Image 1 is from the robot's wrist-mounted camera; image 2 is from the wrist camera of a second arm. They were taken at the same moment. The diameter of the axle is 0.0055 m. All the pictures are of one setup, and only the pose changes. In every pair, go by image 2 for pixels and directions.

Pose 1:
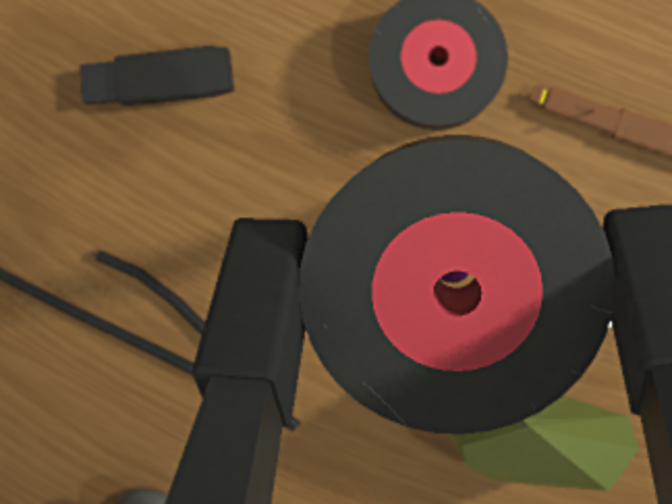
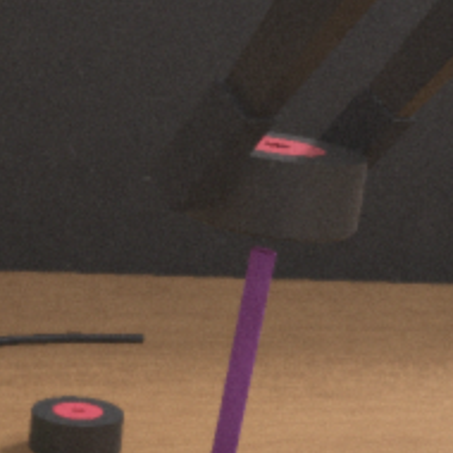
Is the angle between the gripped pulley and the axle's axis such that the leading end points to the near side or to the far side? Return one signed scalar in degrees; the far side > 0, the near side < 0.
3
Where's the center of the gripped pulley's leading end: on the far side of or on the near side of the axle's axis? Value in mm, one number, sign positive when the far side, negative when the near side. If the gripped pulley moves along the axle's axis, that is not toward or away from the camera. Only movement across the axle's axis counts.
0.9

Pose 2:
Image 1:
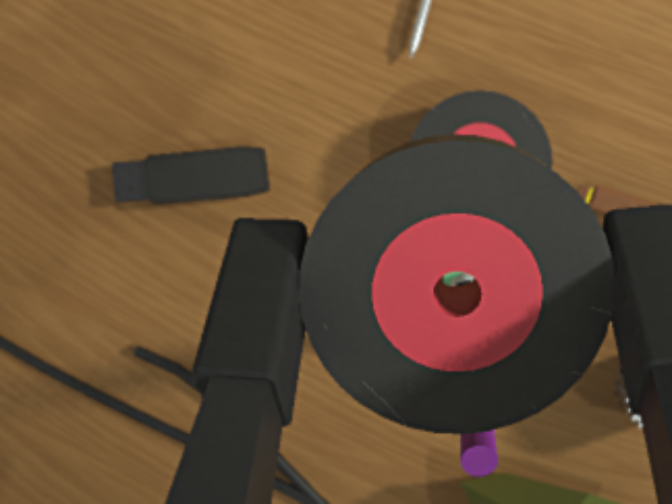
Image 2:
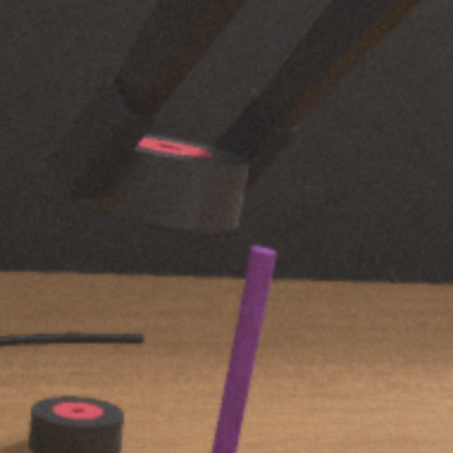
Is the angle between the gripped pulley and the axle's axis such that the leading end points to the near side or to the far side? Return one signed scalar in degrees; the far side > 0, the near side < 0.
0
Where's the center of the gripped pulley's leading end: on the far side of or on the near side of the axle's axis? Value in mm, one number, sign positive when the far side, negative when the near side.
19.1
